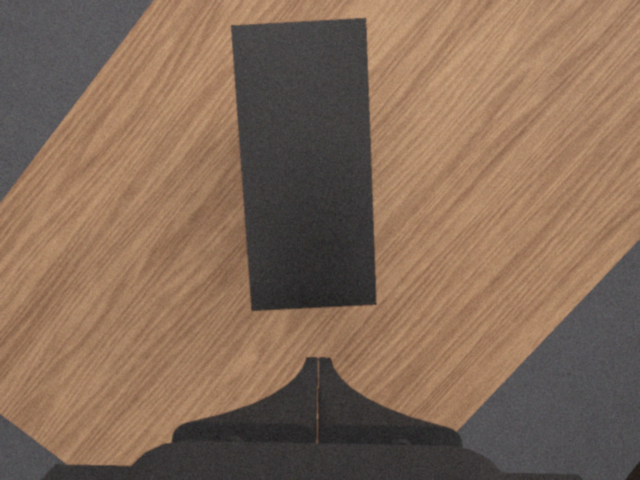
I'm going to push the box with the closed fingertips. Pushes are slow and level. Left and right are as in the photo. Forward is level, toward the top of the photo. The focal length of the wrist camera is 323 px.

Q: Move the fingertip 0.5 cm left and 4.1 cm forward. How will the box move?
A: It slides along with almost no turn.

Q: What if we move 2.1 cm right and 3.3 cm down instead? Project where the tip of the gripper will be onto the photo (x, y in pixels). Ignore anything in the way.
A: (359, 332)

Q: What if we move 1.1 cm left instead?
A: (291, 361)
